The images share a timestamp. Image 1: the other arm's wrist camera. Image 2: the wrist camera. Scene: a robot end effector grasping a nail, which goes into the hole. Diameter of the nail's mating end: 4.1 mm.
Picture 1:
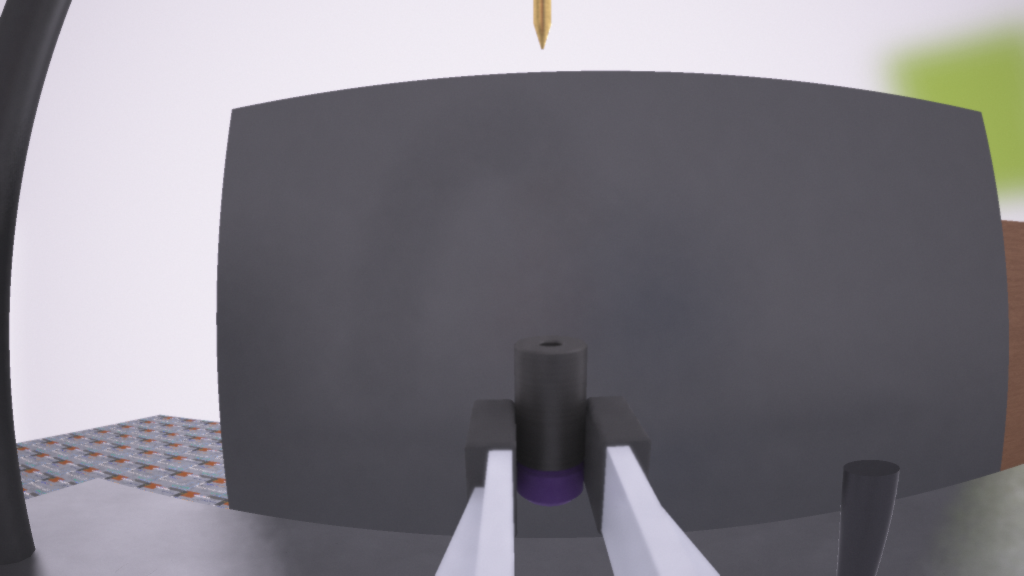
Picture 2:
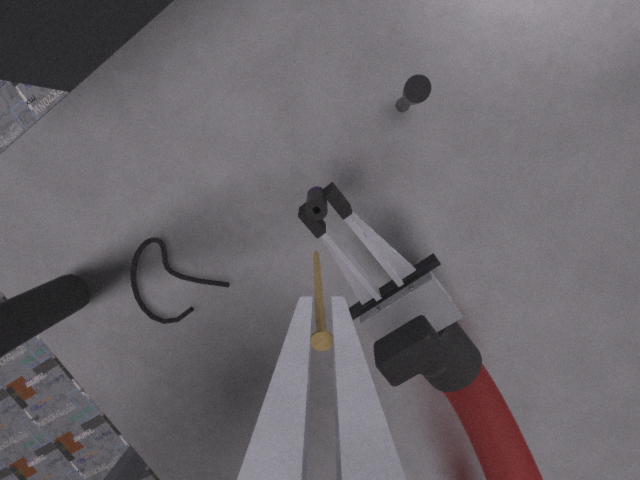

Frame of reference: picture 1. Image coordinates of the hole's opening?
[550, 343]
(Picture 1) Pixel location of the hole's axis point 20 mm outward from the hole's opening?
[550, 251]
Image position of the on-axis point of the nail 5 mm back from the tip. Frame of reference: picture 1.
[542, 28]
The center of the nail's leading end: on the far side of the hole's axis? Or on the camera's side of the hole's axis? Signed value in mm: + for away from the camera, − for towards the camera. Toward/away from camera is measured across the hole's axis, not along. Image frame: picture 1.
-1
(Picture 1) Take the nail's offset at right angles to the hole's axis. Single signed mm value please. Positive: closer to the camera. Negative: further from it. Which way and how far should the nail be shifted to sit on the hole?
-1
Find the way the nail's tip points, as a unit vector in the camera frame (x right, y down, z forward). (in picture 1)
[0.00, 0.98, 0.18]
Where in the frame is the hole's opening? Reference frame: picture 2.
[316, 210]
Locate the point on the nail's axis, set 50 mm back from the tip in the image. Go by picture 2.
[319, 302]
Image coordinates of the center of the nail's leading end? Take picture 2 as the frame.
[315, 250]
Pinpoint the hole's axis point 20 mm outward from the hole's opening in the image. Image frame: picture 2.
[316, 220]
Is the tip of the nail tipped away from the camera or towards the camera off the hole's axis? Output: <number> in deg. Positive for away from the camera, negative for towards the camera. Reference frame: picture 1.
2
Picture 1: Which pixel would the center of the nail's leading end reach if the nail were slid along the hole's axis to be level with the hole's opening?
[546, 344]
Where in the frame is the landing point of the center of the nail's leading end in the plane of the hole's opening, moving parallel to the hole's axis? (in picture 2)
[316, 212]
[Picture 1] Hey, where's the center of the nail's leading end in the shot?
[542, 49]
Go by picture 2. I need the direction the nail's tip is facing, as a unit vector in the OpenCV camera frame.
[-0.05, -0.43, 0.90]
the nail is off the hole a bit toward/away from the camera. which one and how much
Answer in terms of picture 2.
away, 2 mm
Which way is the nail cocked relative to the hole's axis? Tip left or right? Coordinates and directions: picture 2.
left
